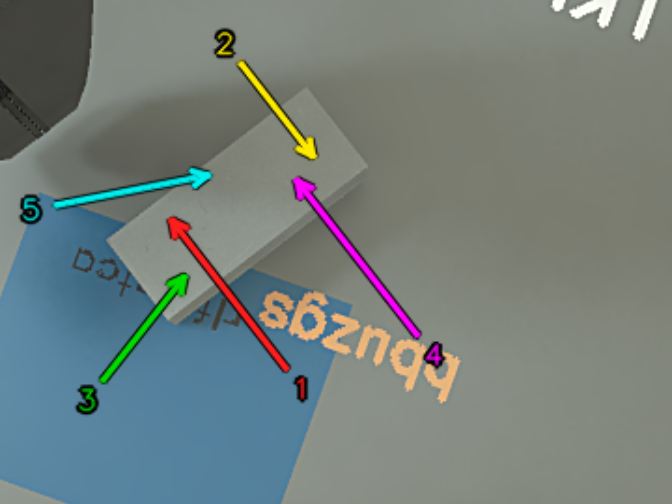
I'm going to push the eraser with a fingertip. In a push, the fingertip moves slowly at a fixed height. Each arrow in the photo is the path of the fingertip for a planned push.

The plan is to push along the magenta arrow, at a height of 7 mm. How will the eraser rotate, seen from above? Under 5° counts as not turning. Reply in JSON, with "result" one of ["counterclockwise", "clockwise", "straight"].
{"result": "counterclockwise"}
